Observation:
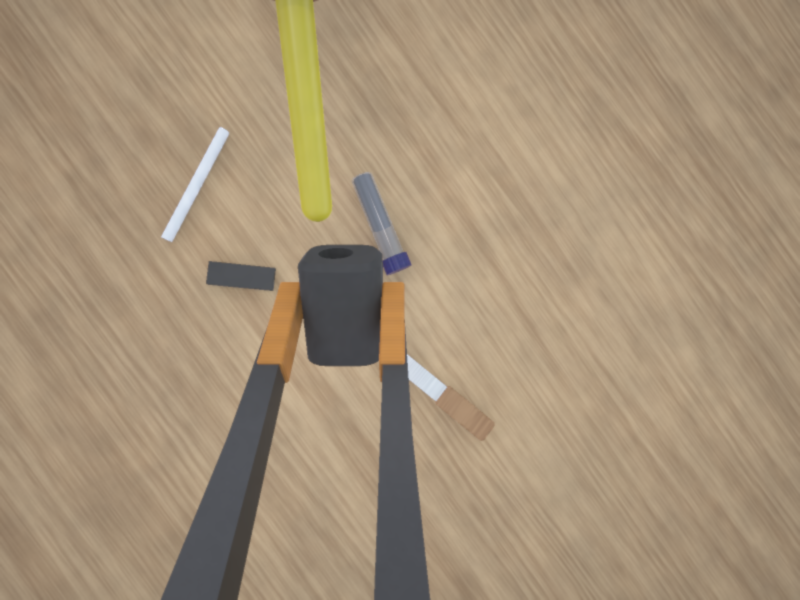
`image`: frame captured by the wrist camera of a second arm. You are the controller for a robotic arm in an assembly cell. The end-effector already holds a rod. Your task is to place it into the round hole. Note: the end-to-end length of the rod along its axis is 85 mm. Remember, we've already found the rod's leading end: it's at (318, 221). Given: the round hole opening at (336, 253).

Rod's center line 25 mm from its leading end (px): (309, 141)
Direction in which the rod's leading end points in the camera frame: [0.03, 0.91, 0.42]
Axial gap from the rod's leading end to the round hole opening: 11.3 mm
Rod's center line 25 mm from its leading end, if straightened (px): (311, 141)
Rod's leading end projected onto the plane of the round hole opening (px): (321, 253)
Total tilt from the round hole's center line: 1°
